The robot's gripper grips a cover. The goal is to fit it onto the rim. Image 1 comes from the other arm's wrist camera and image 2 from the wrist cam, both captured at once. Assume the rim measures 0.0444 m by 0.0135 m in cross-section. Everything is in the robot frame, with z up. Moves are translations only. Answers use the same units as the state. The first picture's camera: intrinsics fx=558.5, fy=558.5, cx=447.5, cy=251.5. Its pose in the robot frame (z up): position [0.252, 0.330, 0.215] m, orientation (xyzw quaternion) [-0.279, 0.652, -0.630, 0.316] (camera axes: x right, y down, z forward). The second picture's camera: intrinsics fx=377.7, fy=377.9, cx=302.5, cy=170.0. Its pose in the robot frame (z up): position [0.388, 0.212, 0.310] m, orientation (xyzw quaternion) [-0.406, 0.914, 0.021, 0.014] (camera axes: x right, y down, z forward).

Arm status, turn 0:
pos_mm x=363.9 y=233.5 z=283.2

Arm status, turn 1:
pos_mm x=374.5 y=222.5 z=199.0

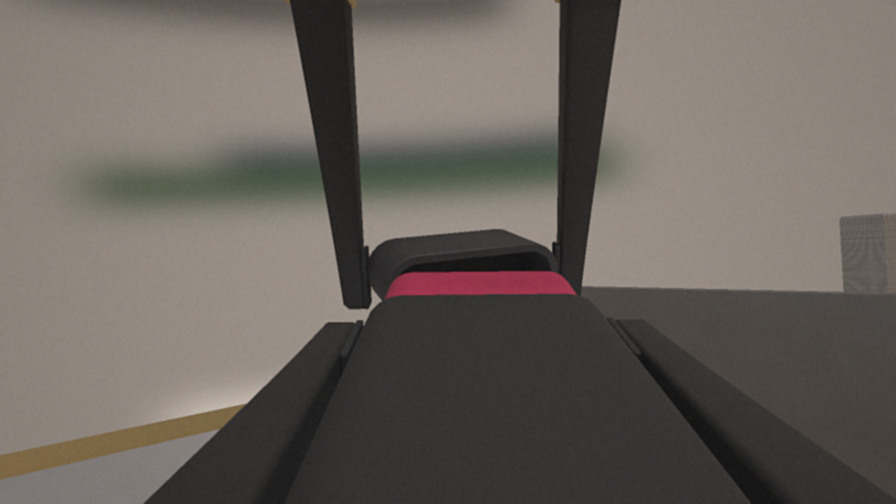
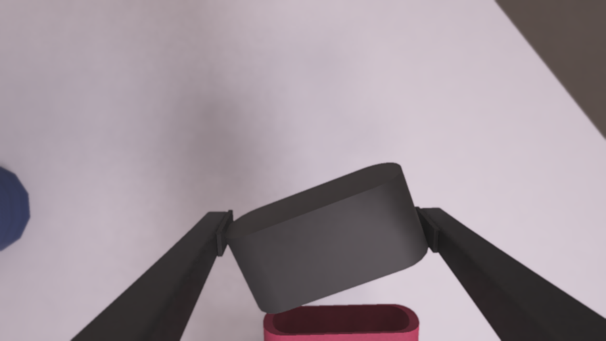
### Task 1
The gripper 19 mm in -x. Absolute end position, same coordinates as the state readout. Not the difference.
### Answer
x=355.5 y=222.5 z=199.0
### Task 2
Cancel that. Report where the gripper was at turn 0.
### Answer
x=363.9 y=233.5 z=283.2
